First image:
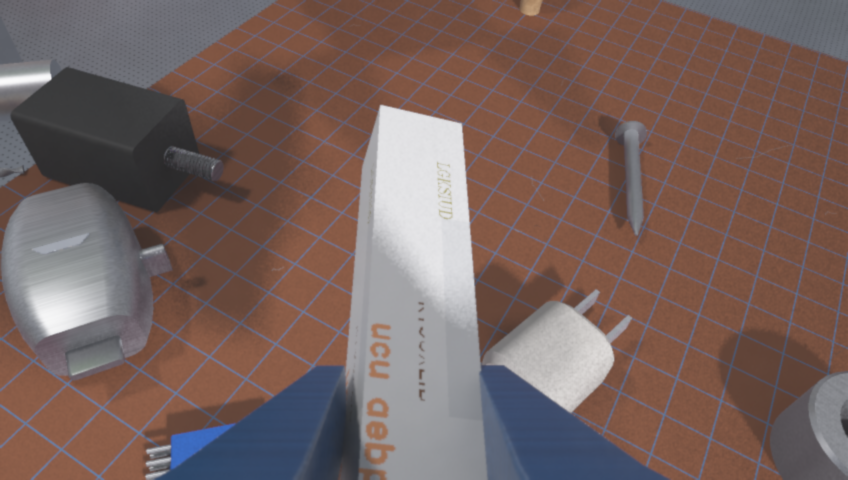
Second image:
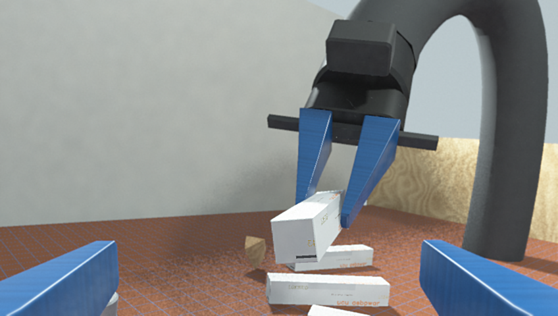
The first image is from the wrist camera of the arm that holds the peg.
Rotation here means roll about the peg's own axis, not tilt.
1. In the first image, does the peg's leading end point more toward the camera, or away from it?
Away

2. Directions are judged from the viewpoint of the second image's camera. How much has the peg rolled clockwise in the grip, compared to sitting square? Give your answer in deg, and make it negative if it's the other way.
-15

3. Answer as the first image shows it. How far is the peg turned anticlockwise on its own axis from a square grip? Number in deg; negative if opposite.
-15
